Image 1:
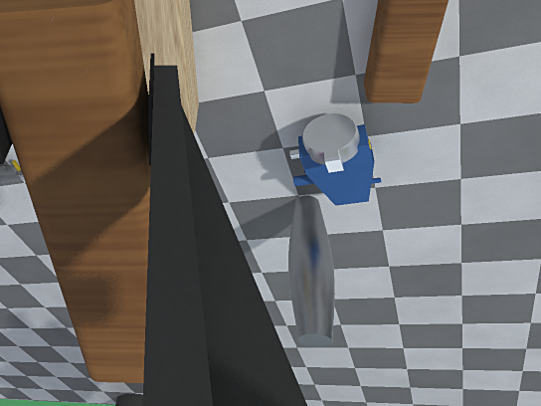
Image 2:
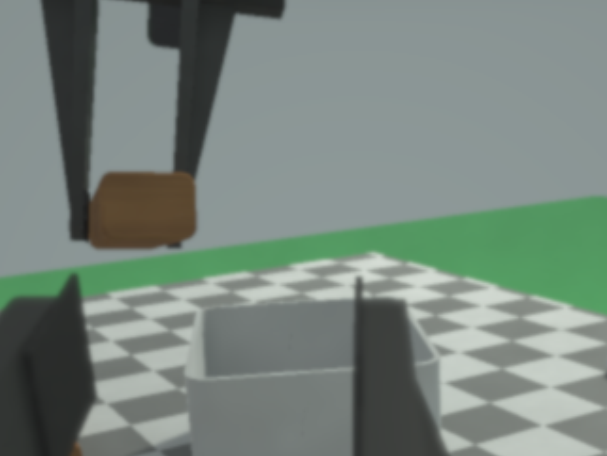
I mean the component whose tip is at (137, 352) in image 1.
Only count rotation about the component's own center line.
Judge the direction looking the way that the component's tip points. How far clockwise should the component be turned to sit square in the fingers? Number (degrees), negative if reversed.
-5
